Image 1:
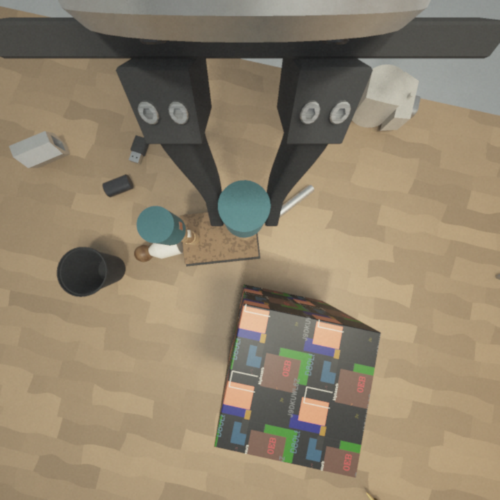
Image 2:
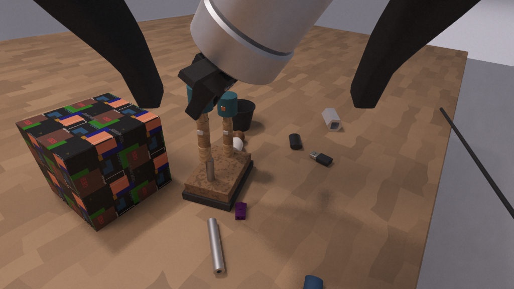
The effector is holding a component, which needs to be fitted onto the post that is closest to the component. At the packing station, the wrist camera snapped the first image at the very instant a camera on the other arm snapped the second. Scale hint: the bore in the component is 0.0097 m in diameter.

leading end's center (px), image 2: (205, 158)
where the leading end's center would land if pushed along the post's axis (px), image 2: (205, 158)
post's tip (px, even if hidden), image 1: (241, 229)
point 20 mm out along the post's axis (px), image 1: (241, 225)
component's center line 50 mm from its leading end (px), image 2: (202, 118)

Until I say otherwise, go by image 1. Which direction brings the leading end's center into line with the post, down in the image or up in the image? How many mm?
up, 3.4 mm

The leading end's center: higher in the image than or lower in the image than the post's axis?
lower
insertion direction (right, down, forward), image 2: [-0.04, 0.82, 0.57]
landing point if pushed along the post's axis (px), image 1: (244, 232)
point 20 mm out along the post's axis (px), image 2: (208, 143)
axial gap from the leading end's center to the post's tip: 0.2 mm
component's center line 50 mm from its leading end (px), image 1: (244, 221)
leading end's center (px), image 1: (244, 232)
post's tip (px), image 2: (209, 158)

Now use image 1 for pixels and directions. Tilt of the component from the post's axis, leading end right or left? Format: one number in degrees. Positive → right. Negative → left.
0.0
